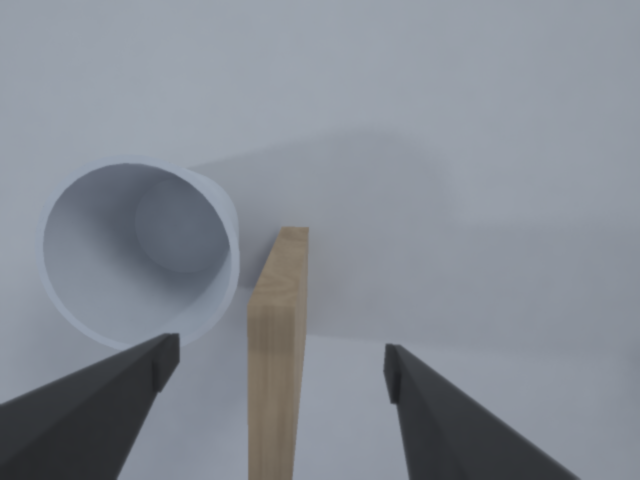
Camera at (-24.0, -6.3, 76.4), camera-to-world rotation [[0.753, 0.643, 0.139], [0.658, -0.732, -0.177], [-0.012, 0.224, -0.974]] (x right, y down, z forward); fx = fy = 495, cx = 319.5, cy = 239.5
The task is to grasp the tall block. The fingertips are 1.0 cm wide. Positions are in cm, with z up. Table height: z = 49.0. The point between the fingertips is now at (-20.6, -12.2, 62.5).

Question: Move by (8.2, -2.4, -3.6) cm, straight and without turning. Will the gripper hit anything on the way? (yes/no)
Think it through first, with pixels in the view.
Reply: Path of the gripper's tip: (282, 352) to (406, 477)
Height above the table: 13.5 cm to 9.9 cm
After 3.7 cm, a finger hits the tall block at (248, 403).
Answer: yes

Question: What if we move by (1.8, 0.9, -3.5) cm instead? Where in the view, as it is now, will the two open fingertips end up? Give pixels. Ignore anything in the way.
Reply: (259, 320) and (424, 328)

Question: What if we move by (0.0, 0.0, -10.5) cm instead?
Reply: (239, 257) and (360, 263)
